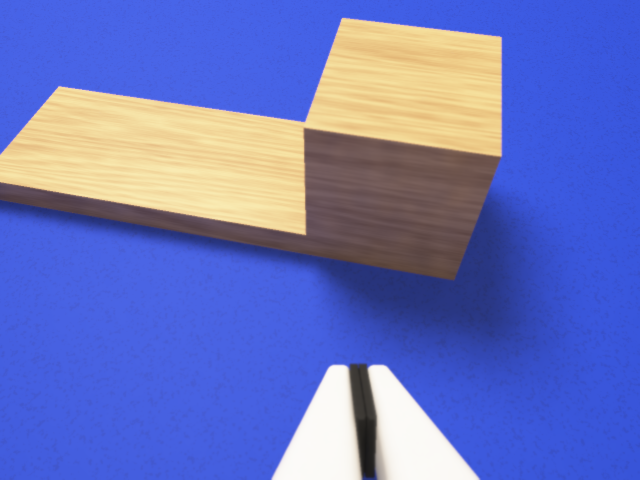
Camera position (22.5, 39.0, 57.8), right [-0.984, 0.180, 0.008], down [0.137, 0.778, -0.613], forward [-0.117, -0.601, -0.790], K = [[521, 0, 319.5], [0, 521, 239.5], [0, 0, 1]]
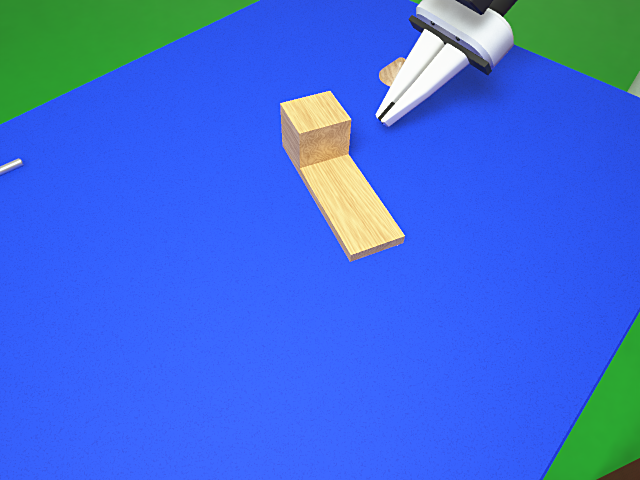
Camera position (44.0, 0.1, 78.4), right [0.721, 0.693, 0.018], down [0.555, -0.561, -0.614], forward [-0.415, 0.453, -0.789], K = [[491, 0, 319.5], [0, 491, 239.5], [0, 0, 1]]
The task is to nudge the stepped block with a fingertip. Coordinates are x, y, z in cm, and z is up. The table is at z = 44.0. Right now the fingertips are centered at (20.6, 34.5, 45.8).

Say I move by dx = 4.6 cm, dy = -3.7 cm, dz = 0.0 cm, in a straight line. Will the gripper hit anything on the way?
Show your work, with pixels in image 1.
Path of the gripper's tip: (357, 389) to (162, 288)
Height above the table: 1.8 cm to 1.8 cm
Nothing is in the way.
Answer: No.
